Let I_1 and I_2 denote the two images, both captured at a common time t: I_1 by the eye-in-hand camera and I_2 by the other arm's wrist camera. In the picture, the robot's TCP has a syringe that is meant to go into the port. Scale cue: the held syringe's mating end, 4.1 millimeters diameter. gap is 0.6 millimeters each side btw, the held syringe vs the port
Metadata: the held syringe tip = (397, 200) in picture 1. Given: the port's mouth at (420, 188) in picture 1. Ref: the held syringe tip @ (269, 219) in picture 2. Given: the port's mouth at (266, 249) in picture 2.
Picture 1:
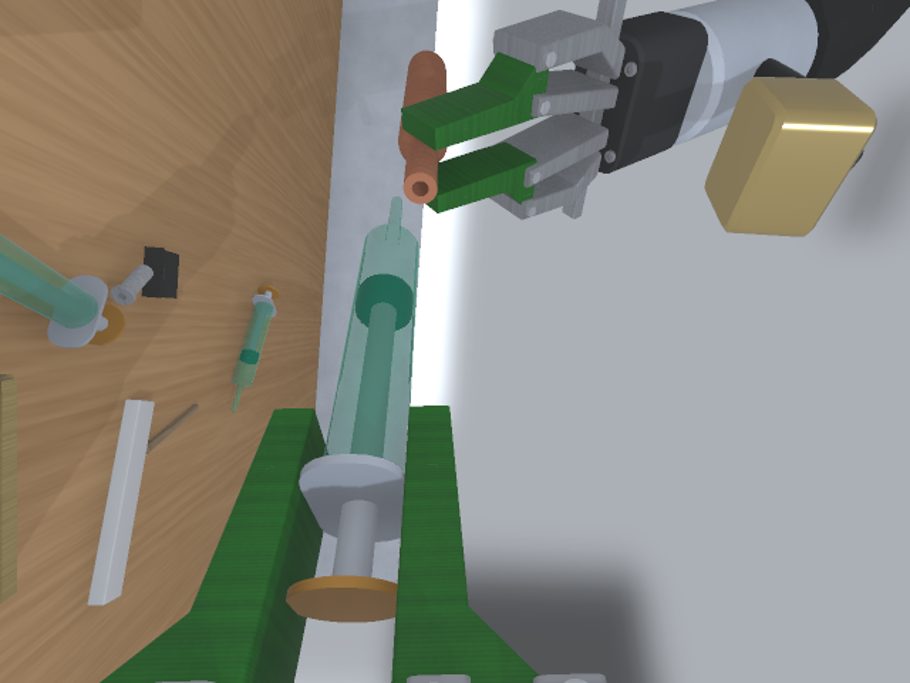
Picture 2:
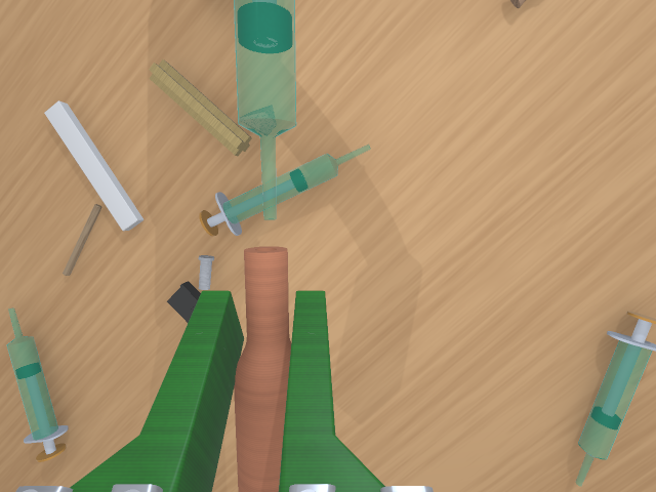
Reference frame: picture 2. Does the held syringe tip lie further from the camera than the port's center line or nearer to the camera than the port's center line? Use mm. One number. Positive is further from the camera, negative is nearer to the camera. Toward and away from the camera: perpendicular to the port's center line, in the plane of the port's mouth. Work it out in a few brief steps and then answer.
Picture 2: tip at (269, 219), port at (266, 249)
Picture 1: tip at (397, 200), port at (420, 188)
Let g be the gap along the axis, d the offset away from picture 2's camera, and s the offset to the right in picture 2
s ≈ 1.2 mm
In picture 2 it looks 8.1 mm out along the axis: 0.99 g + 0.15 d = 8.1
In picture 1 it looks -6.9 mm across the axis (right is positive): -0.96 d - 0.28 s = -6.9
Solving: g = 7.1 mm, d = 6.8 mm
So: 6.8
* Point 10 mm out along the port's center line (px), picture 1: (419, 205)
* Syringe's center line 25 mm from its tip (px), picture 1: (391, 248)
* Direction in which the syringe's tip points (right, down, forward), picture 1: [-0.02, -0.73, 0.69]
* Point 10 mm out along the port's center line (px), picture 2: (264, 209)
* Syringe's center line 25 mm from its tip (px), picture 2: (267, 123)
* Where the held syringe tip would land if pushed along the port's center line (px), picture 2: (270, 245)
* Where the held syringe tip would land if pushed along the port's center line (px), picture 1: (398, 189)
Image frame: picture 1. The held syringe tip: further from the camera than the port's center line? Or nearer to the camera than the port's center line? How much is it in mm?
1.1 mm further
